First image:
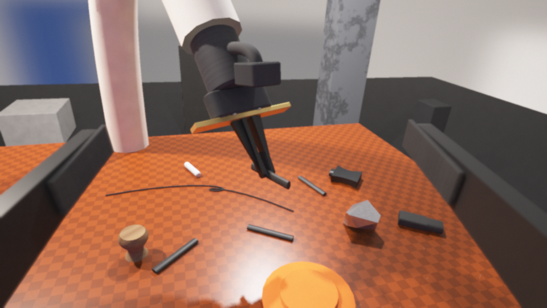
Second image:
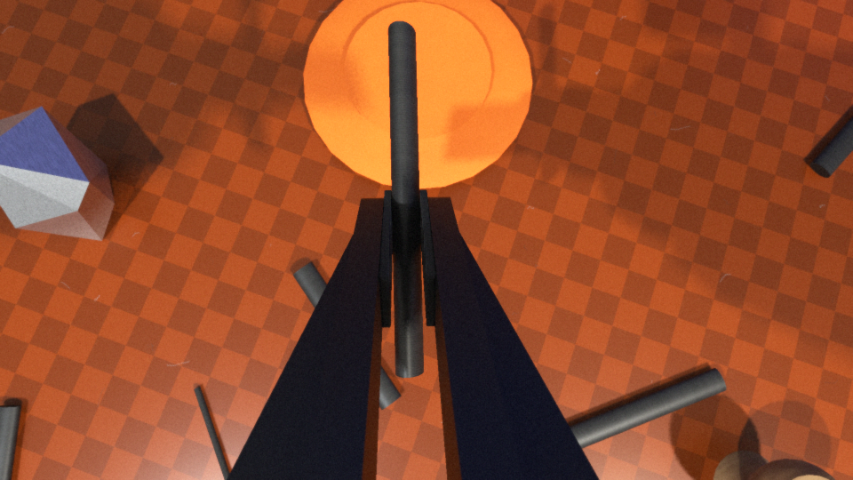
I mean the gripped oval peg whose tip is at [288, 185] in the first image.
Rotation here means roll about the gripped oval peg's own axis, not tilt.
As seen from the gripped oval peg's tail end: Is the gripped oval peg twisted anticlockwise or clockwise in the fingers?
anticlockwise
